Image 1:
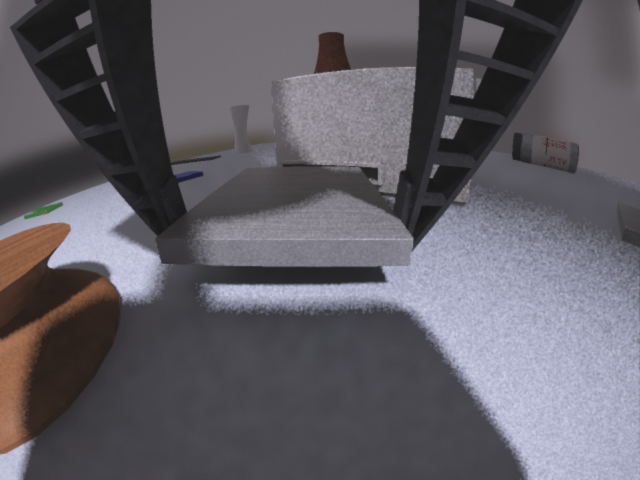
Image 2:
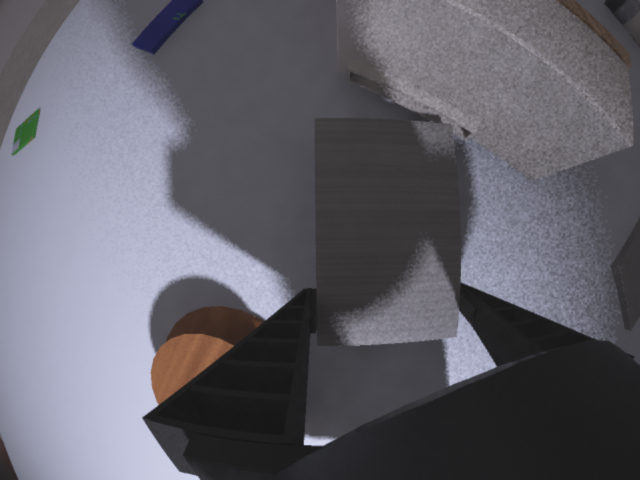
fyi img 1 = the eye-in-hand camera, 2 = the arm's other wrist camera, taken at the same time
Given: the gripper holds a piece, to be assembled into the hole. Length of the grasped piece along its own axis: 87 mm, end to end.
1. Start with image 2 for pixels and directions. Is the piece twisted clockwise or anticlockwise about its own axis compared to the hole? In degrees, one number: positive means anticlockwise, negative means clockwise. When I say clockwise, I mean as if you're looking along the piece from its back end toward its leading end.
-3
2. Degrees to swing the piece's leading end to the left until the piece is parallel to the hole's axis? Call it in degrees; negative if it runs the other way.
-28
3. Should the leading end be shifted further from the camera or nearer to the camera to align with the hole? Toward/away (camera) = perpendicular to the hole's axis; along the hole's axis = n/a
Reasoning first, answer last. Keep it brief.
Image 2: leading end at [385, 121], hole at [410, 103]
Image 1: leading end at [302, 172], hole at [326, 171]
Let g be the gap along the axis, d the offset away from image 2's camera, and s the offset to the right in image 2
s ≈ -6.0 mm
In image 2 it looks 11.6 mm out along the axis: 0.84 g + 0.54 d + 0.02 s = 11.6
In image 1 it looks -3.6 mm across the axis (down is positive): 0.93 d + 0.37 s = -3.6
Solving: g = 14.9 mm, d = -1.5 mm
So: further
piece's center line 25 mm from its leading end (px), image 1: [298, 184]
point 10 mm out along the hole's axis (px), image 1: [317, 174]
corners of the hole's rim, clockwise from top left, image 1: [282, 163], [378, 167], [378, 181], [283, 175]
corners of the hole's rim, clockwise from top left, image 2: [350, 71], [471, 132], [465, 138], [349, 80]
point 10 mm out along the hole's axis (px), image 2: [402, 121]
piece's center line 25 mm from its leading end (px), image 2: [389, 181]
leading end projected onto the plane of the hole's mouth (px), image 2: [398, 95]
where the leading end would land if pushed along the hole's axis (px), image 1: [316, 168]
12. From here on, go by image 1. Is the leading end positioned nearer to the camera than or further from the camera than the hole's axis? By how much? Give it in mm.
further, 5.2 mm
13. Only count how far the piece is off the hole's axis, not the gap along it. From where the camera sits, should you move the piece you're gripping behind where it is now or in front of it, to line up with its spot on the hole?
In front
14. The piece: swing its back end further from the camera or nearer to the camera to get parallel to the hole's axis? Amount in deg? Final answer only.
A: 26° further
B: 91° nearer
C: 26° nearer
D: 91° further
A
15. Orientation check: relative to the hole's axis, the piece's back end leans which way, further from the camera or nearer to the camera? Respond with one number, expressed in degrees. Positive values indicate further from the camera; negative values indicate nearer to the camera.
-26
